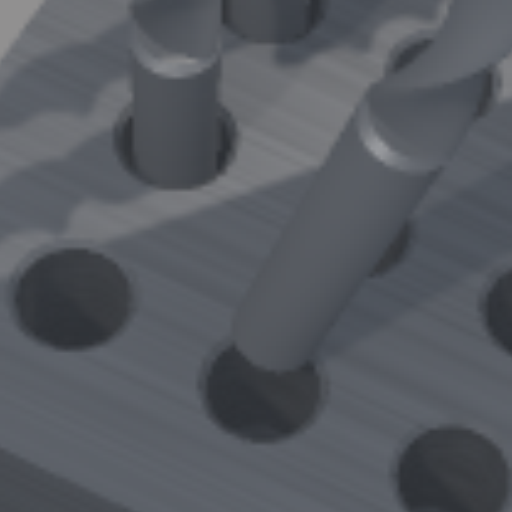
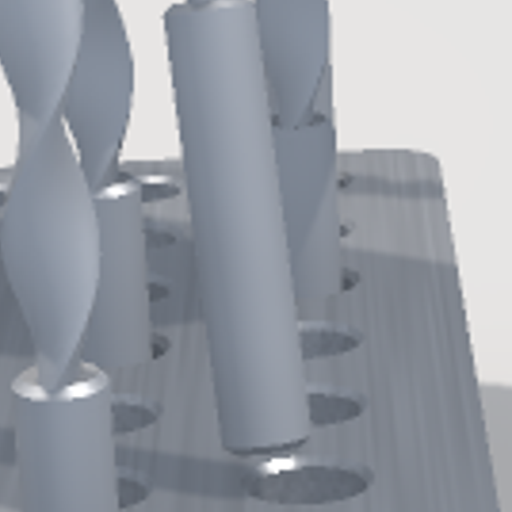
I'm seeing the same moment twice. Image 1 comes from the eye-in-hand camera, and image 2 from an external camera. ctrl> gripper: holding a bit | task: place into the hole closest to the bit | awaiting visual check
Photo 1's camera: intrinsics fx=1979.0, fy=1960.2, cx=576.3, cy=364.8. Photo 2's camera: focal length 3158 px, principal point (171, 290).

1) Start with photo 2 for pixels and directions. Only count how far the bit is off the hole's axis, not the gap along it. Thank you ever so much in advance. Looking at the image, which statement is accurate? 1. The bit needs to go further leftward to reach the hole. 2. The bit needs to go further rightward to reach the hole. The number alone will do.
2
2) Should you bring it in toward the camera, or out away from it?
Out away from it
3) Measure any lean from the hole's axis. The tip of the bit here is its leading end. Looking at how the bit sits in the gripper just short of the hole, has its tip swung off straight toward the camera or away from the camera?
Its tip has swung 12° toward the camera.
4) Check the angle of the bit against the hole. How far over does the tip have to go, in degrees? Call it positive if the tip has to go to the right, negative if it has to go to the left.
-5°
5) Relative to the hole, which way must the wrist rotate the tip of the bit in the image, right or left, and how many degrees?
Left, 5 degrees
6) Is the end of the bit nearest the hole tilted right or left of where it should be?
right
